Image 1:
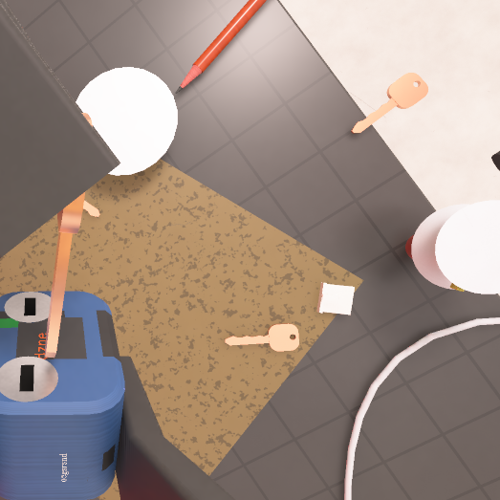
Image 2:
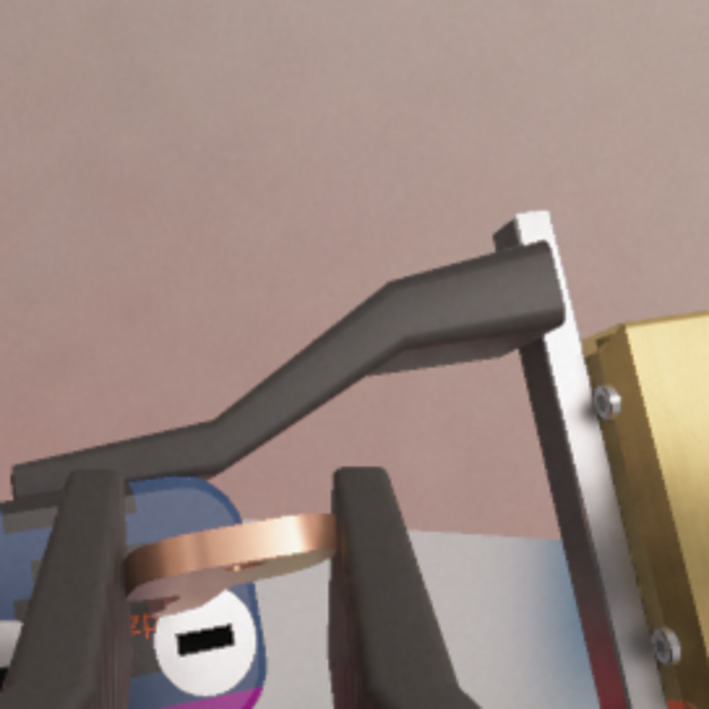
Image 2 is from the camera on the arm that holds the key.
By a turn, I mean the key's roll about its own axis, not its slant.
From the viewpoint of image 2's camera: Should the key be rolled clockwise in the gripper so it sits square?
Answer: yes
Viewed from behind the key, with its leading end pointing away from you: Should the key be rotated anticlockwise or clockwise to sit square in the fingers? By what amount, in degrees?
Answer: 11° clockwise
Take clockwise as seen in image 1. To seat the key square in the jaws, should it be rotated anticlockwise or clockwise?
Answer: clockwise
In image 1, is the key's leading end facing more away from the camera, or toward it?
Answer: away
